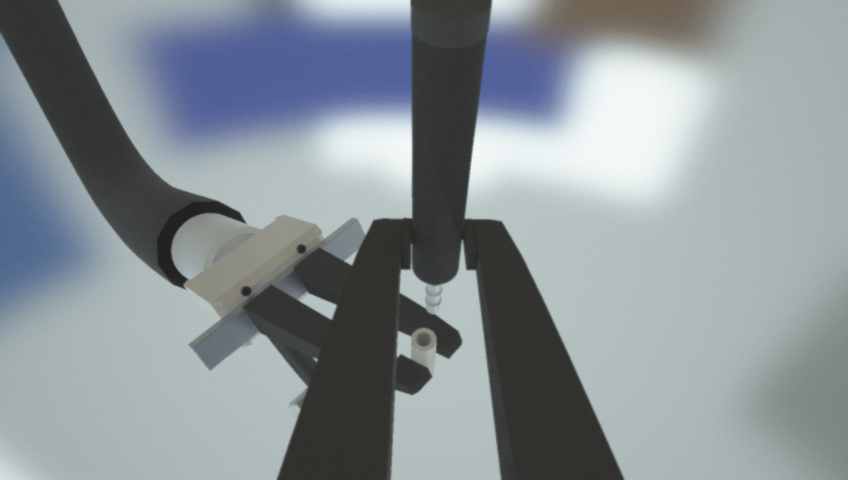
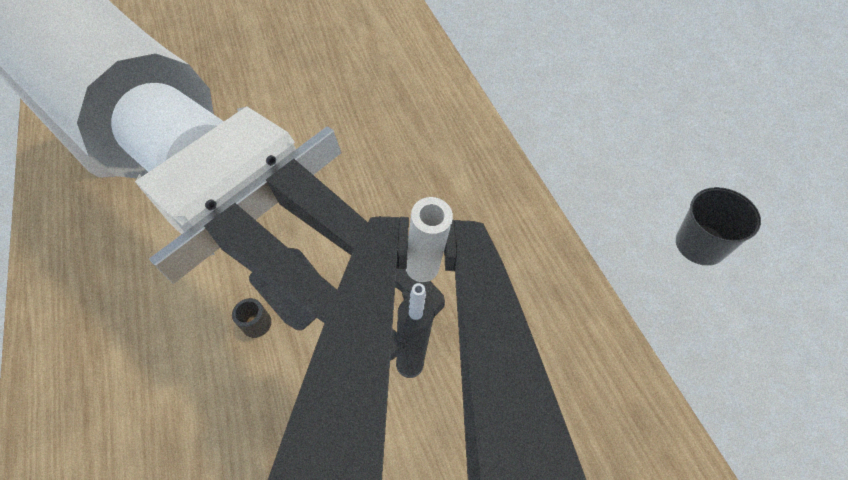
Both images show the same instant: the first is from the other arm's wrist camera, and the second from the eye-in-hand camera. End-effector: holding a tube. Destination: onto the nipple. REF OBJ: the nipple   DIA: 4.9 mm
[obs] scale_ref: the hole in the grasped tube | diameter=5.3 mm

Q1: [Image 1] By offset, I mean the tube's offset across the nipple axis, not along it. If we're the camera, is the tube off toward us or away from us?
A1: away from us
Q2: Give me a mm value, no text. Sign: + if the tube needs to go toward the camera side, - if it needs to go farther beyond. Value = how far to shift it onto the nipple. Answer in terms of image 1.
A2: 2.0
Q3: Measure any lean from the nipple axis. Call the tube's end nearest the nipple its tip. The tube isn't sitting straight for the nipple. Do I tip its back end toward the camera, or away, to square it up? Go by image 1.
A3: Toward
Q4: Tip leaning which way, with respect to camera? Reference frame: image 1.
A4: Toward the camera.
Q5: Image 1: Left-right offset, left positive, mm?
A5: 2.4 mm
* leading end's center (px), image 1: [423, 339]
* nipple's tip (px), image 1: [432, 308]
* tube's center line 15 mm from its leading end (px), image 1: [423, 357]
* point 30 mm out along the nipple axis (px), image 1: [430, 353]
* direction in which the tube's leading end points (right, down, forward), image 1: [0.01, -0.60, -0.80]
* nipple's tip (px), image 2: [418, 289]
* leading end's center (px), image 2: [422, 266]
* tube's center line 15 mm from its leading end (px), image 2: [427, 241]
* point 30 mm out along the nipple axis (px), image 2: [423, 245]
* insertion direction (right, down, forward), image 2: [-0.05, 0.46, 0.89]
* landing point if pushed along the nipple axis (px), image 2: [418, 299]
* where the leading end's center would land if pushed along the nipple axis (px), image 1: [425, 302]
